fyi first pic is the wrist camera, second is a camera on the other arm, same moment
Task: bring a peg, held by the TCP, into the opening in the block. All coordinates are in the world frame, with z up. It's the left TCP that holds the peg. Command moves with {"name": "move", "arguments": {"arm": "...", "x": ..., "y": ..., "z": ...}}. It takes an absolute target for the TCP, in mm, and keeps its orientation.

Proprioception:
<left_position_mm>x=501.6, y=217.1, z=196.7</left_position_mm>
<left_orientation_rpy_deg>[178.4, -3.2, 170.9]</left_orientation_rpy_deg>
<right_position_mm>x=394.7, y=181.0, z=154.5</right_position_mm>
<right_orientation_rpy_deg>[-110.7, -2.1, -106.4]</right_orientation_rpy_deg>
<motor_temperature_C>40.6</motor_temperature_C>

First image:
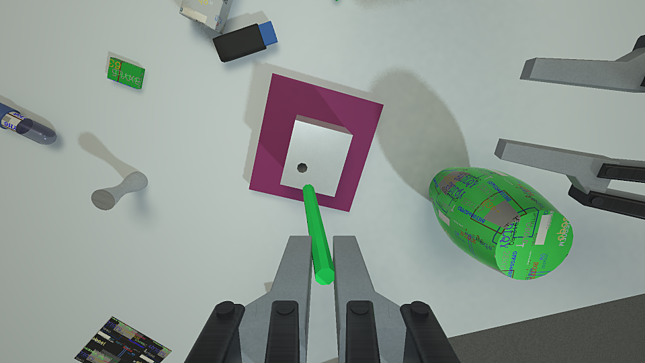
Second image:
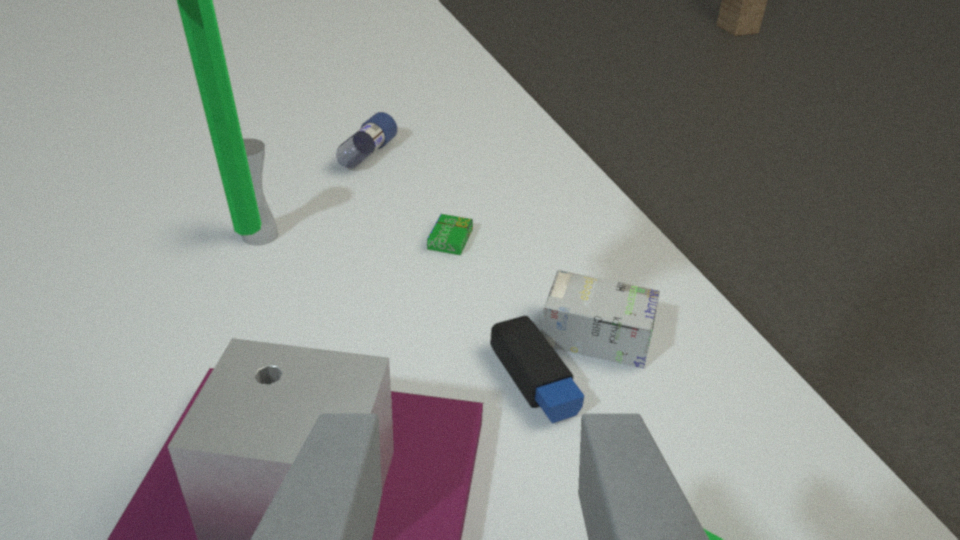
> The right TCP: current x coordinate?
394.7
